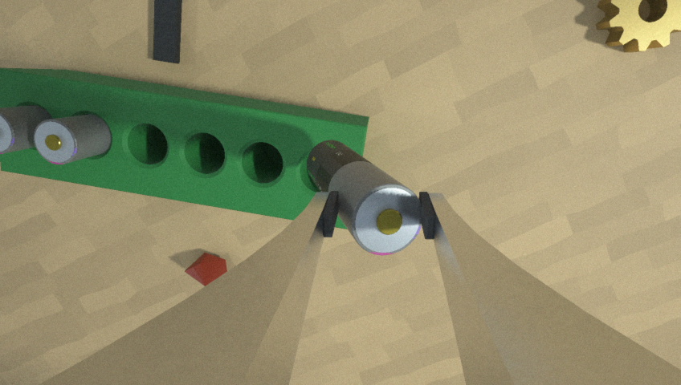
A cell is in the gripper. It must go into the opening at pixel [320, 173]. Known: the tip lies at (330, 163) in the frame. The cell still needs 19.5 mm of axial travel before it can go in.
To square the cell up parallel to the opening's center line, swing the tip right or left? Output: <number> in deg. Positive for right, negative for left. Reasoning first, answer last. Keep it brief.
Tip at (330, 163)
50 mm back along its center line: (369, 202)
If it were straight, that would be at (308, 200)
The difference has a component of 59.6 px right
At about 3.68 px/mm, that's 59.6 / 3.68 = 16.2 mm
Its back end leans asin(16.2 / 50) = 19° that way, so its tip points left
Answer: 19
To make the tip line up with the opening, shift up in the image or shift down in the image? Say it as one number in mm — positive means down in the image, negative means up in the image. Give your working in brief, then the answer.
Tip at (330, 163), opening at (320, 173)
Gap along the axis ≈ 19.5 mm
Pushed straight in, it lands at (335, 154)
Its miss has a component of 19.2 px up in the image
Scale that way ≈ 2.27 px/mm
Offset = 19.2 / 2.27 = 8.5 mm
Answer: 8.5
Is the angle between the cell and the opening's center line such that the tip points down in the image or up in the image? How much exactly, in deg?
1 deg up
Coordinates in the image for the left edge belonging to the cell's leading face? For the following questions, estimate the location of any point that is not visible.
(306, 164)
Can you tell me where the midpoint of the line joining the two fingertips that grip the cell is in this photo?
(378, 200)
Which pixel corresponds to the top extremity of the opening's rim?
(320, 152)
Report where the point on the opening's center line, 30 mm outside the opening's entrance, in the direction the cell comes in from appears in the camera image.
(309, 191)
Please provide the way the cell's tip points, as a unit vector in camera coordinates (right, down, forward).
[-0.24, -0.28, 0.93]
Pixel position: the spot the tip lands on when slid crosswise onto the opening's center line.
(313, 184)
